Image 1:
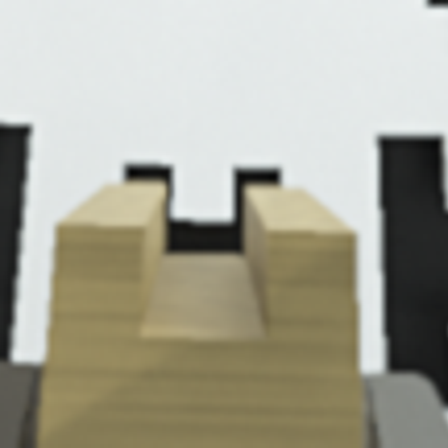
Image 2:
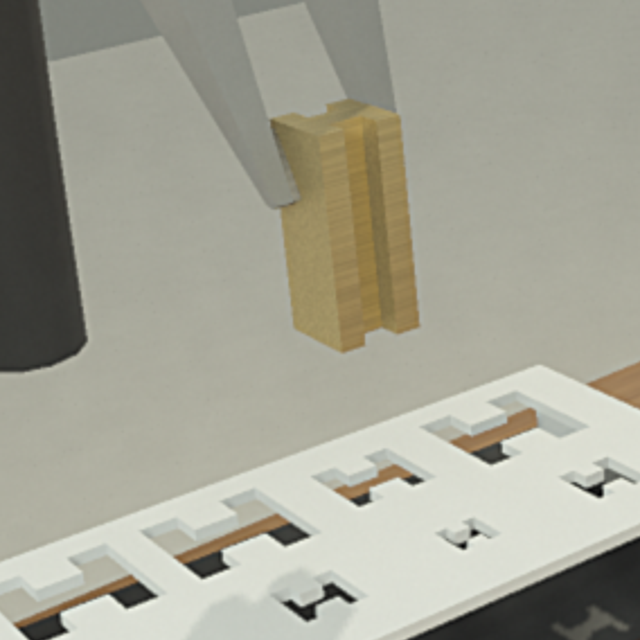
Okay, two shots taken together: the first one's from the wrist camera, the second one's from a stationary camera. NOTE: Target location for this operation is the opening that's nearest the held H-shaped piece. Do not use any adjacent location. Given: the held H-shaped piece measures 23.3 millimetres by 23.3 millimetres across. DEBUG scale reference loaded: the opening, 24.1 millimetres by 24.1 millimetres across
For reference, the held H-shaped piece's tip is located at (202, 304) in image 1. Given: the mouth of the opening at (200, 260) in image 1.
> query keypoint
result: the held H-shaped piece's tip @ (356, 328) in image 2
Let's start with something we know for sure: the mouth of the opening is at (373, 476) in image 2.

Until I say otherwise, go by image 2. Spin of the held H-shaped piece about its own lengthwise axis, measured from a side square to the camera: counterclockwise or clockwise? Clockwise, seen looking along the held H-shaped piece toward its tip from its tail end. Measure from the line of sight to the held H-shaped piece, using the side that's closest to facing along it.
Counterclockwise
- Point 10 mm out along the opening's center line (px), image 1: (200, 269)
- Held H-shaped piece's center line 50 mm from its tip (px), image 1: (201, 399)
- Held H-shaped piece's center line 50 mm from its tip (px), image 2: (336, 140)
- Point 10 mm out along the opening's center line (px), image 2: (369, 442)
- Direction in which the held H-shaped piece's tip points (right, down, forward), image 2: [0.08, 0.95, 0.32]
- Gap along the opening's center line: 42.1 mm
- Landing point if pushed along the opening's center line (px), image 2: (372, 477)
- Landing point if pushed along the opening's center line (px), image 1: (203, 260)
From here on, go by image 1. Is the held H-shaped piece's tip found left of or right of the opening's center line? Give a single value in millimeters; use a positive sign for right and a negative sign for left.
0.3
